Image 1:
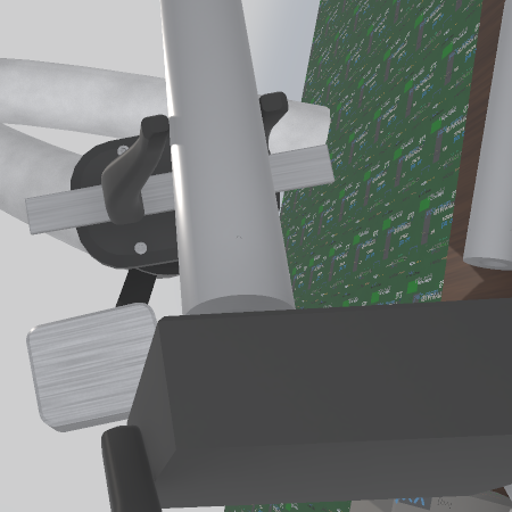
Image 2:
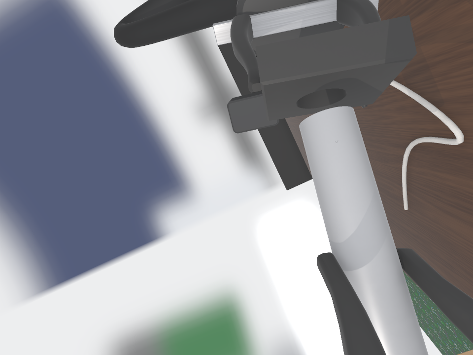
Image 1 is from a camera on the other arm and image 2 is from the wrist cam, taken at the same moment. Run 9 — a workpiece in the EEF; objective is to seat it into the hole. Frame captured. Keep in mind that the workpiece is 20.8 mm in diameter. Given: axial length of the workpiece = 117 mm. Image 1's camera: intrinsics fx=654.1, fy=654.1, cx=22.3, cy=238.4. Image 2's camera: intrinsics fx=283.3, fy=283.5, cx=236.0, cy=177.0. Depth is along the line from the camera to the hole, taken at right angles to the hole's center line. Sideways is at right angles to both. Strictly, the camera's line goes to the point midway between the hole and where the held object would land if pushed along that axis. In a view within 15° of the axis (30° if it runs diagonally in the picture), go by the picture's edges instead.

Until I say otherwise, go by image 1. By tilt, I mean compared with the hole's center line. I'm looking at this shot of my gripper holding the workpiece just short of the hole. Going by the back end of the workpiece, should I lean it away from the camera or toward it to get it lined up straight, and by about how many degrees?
Toward the camera, 5.1°
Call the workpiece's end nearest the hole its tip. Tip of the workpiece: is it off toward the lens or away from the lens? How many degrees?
Toward the lens, 5.1°
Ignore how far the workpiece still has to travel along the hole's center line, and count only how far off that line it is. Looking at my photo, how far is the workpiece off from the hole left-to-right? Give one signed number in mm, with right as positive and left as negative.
-11.3 mm
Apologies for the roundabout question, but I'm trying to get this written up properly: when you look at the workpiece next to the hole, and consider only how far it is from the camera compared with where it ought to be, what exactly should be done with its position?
Move it closer to the camera
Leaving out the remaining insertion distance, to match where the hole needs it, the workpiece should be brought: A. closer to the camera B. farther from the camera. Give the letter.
A
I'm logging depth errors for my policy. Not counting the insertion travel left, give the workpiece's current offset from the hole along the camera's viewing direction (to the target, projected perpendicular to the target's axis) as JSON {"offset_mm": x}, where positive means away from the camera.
{"offset_mm": 21.3}
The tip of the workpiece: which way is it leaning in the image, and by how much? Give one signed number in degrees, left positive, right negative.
4.0°
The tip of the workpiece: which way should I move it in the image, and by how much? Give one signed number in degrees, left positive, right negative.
-4.0°
